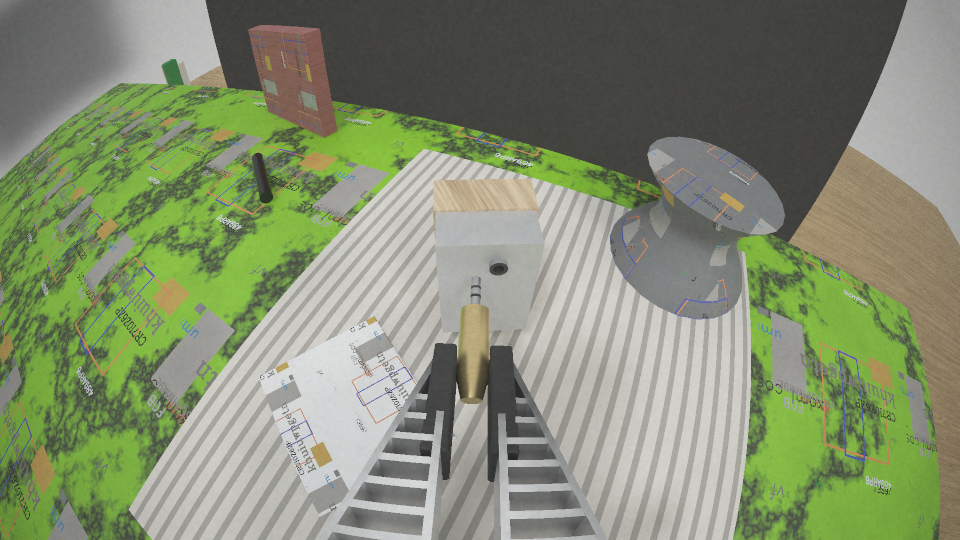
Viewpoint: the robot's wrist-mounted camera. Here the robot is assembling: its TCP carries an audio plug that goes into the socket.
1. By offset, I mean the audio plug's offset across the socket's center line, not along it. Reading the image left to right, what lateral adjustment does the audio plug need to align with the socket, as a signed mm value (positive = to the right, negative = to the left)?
+8 mm

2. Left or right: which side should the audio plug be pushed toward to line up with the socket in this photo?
right

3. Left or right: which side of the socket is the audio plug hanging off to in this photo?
left

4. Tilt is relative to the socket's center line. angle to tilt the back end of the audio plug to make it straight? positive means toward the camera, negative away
+2°

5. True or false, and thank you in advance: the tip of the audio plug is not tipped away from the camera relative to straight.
True

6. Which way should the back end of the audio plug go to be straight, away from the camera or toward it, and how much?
Toward the camera, 2 degrees.

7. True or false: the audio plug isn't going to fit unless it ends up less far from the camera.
True

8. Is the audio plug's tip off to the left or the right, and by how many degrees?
The right, 6°

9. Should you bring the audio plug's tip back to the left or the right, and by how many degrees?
The left, 6°
